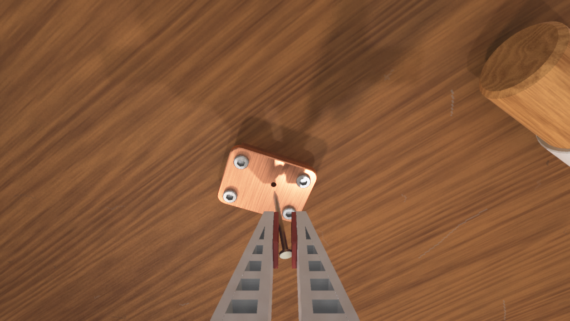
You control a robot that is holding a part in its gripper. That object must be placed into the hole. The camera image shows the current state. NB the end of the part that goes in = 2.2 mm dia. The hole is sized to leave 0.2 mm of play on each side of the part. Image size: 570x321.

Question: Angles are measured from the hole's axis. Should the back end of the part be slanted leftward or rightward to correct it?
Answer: It should be slanted leftward.
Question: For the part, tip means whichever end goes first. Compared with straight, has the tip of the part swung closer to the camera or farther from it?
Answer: closer
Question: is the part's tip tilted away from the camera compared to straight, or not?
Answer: no
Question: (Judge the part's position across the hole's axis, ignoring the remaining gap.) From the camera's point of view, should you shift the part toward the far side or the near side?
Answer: The far side
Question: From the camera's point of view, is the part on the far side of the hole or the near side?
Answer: The near side
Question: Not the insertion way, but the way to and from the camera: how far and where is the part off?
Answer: 0.8 mm too close to the camera
